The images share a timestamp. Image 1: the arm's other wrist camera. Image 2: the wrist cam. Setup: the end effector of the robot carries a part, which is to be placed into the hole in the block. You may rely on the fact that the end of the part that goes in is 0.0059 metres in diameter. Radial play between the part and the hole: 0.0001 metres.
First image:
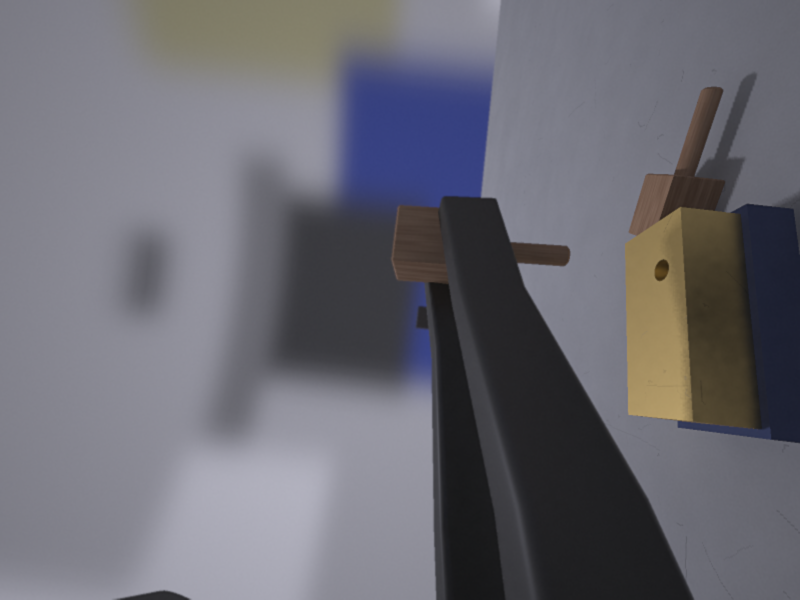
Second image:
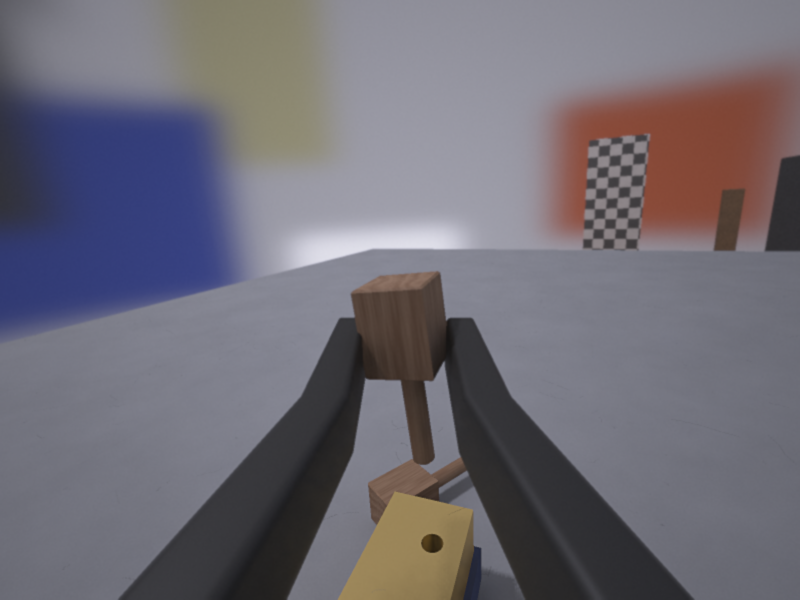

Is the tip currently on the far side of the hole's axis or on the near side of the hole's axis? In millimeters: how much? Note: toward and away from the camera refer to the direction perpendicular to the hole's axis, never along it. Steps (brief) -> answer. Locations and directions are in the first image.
The first image: tip at (567, 256), hole at (661, 270)
The second image: tip at (424, 459), hole at (432, 543)
Let g be the gap along the axis, d the offset away from the first image's camera, and s the offset downward in the first image
s ≈ -0.9 mm
In the first image it looks 22.6 mm out along the axis: 0.85 g + 0.53 d = 22.6
In the second image it looks -1.0 mm across the axis (right is positive): -0.75 d - 0.66 s = -1.0
Solving: g = 25.3 mm, d = 2.1 mm
Answer: Far side, 2.1 mm

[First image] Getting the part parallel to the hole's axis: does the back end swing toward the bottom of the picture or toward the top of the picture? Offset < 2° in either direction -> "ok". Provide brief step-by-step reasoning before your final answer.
Tip at (567, 256)
30 mm back along its center line: (461, 248)
If it were straight, that would be at (462, 244)
The difference has a component of 4.9 px toward the bottom of the picture
At about 3.51 px/mm, that's 4.9 / 3.51 = 1.4 mm
Its back end leans asin(1.4 / 30) = 3° that way, so its tip points toward the top of the picture
Answer: Up

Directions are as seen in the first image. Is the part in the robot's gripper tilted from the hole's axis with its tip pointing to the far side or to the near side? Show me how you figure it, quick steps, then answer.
If it were straight, the part would be seen about 69° from end-on
It's seen about 73° from end-on
Its back end leans 73 - 69 = 4° to the far side, so its tip points to the near side
Answer: Near side

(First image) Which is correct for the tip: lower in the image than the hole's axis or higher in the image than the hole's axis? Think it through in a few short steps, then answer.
Tip at (567, 256), hole at (661, 270)
Gap along the axis ≈ 25.4 mm
Pushed straight in, it lands at (657, 266)
Its miss has a component of 3.2 px toward the top of the picture
Scale that way ≈ 3.63 px/mm
Offset = 3.2 / 3.63 = 0.9 mm
Answer: Higher
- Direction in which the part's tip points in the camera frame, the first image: [0.99, 0.08, -0.09]
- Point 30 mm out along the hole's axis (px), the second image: (427, 449)
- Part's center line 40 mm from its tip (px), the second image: (402, 316)
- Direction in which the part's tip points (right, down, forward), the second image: [0.14, 0.96, 0.24]
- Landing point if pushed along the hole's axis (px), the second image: (428, 536)
